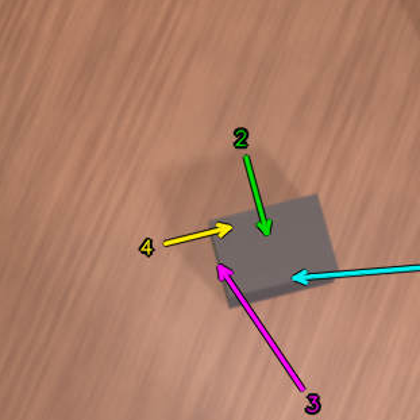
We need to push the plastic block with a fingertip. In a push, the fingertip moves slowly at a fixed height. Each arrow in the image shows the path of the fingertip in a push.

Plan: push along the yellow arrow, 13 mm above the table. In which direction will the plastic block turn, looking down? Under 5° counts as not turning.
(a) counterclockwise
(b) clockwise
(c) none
b
